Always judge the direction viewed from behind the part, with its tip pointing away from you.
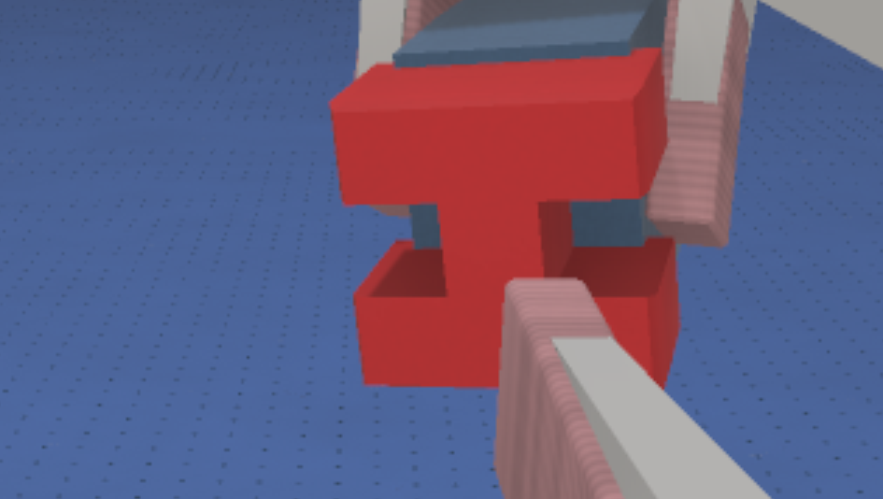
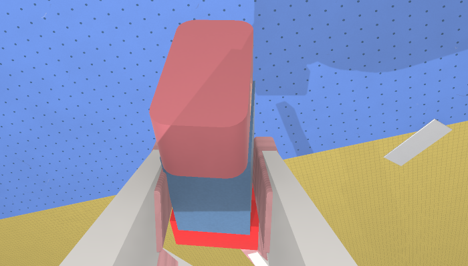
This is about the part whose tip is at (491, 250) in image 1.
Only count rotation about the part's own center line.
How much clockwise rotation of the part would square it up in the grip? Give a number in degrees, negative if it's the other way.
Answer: -6
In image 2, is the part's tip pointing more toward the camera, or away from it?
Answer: Away
